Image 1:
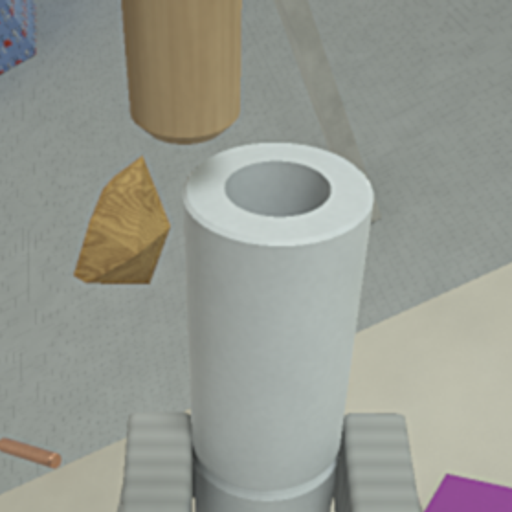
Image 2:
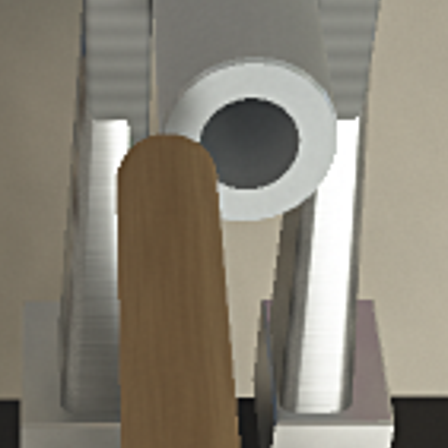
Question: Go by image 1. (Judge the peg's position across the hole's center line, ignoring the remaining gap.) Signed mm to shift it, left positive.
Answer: -8 mm

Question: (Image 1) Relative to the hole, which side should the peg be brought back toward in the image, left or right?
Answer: Right
